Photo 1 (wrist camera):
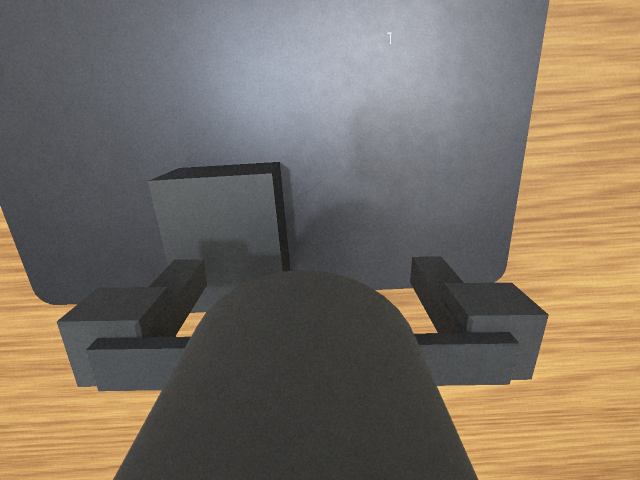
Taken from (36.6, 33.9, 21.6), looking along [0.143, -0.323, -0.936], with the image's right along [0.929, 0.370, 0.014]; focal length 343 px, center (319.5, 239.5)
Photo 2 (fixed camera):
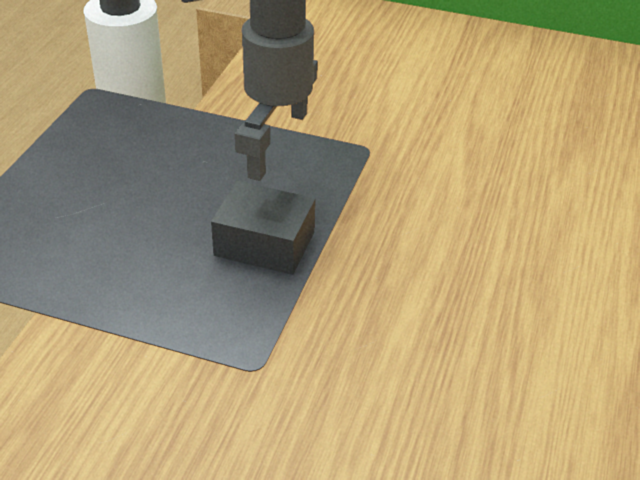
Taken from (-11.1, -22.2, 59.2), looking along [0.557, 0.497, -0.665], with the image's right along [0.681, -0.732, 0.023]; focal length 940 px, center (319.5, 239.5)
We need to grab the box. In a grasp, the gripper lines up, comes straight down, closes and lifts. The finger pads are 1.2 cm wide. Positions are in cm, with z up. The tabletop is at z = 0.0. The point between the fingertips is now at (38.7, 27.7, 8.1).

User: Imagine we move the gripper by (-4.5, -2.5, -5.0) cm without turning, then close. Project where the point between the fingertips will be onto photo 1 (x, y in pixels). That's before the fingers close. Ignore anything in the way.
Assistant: (221, 242)

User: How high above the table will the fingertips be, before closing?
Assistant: 3.1 cm

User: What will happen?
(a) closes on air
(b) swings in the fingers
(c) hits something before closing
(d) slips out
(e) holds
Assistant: e

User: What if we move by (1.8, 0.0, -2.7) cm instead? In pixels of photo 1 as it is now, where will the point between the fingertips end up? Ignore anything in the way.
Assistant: (342, 258)

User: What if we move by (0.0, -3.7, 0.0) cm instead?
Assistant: (280, 336)
